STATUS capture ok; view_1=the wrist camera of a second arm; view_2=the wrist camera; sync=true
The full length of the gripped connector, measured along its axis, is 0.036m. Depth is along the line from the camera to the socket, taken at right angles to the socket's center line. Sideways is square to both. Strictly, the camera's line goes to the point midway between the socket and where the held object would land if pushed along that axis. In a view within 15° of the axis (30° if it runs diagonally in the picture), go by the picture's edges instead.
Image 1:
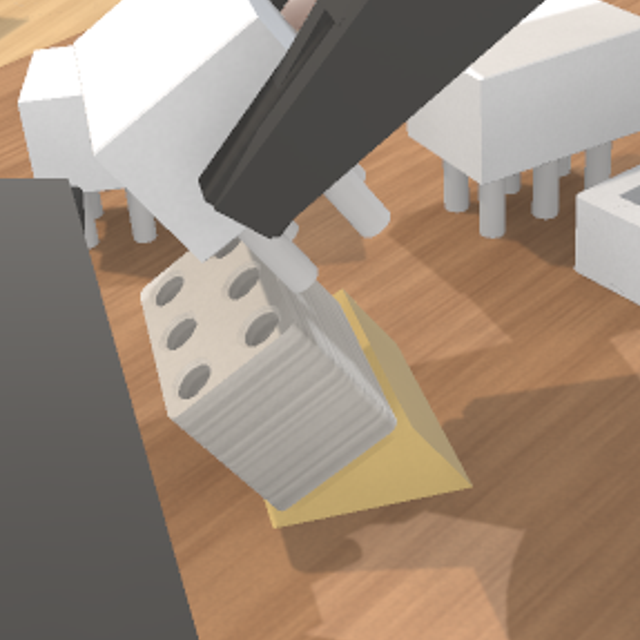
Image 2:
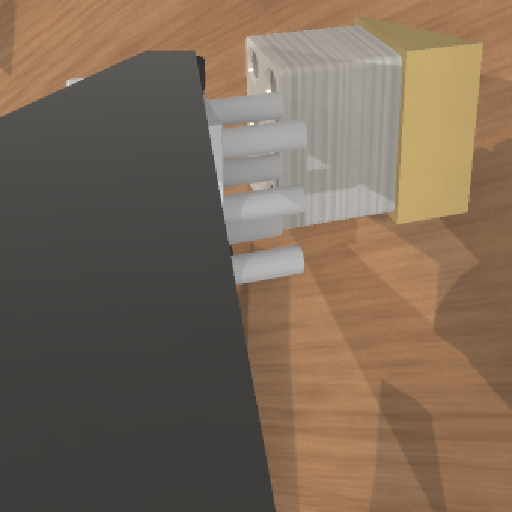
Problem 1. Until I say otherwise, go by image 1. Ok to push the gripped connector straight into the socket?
No. Shift the gripped connector 20.7 mm down in the image and 4.4 mm farther from the camera. Then slide it straight in.
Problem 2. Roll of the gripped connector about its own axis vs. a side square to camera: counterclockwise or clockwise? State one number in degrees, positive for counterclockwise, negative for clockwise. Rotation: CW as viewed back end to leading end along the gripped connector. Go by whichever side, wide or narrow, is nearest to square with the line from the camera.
-8.4
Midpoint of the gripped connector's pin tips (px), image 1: (318, 209)
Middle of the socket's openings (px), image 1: (209, 306)
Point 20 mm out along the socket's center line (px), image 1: (117, 220)
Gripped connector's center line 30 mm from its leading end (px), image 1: (182, 62)
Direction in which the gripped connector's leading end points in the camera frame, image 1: [0.64, 0.62, 0.45]
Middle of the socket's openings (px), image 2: (261, 131)
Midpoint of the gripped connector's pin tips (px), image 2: (289, 181)
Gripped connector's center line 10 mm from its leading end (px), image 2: (234, 189)
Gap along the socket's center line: 1.3 mm
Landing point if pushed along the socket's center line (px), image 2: (296, 180)
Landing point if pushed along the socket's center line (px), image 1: (323, 214)
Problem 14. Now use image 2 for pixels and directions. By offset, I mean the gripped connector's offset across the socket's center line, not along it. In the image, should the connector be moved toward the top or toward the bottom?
Top
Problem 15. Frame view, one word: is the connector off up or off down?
down
